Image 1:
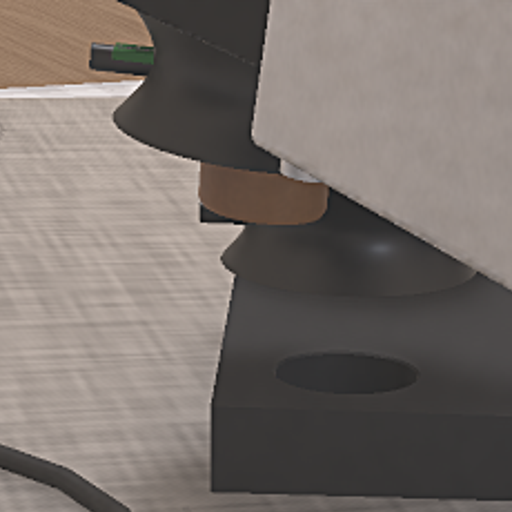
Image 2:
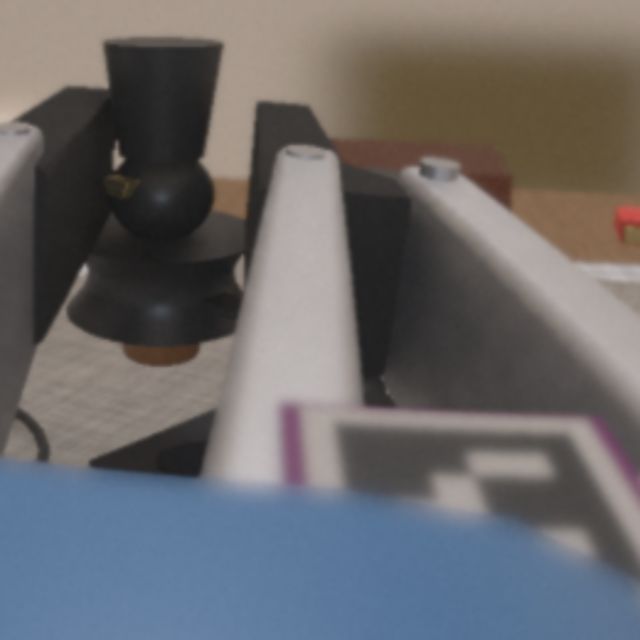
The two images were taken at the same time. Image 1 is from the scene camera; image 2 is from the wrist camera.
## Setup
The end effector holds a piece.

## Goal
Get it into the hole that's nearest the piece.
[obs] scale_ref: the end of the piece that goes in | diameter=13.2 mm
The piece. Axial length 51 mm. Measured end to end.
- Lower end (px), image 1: [262, 206]
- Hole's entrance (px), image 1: [346, 372]
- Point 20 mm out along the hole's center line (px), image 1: [350, 186]
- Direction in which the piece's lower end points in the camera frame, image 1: [-0.14, 0.89, 0.42]
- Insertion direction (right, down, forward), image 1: [-0.07, 0.92, 0.40]
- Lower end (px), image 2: [161, 350]
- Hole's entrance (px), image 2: [201, 460]
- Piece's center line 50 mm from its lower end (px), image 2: [163, 48]
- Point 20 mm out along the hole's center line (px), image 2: [199, 349]
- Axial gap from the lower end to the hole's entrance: 0.0175 m
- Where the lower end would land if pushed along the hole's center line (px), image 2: [163, 444]
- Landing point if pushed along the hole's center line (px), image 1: [260, 369]
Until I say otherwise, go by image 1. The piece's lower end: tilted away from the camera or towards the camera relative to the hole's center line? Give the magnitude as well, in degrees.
Away, 2°
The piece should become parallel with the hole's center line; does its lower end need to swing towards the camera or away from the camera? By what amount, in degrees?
Towards, 2°
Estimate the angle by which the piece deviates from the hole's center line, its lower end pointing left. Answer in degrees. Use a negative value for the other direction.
4
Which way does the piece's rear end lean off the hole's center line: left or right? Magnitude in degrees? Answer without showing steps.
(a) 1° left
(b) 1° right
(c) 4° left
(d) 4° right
d
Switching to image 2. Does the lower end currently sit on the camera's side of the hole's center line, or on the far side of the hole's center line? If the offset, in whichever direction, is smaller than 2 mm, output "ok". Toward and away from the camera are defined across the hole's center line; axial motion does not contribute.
Far side
